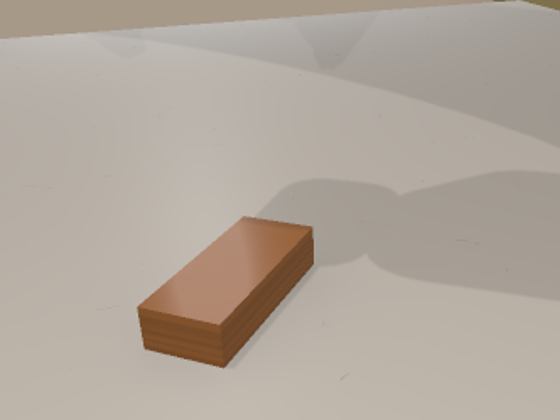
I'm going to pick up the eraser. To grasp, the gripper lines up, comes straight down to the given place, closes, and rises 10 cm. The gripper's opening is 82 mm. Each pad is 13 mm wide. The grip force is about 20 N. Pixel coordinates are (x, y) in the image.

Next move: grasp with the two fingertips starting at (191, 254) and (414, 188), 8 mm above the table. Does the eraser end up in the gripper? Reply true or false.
false
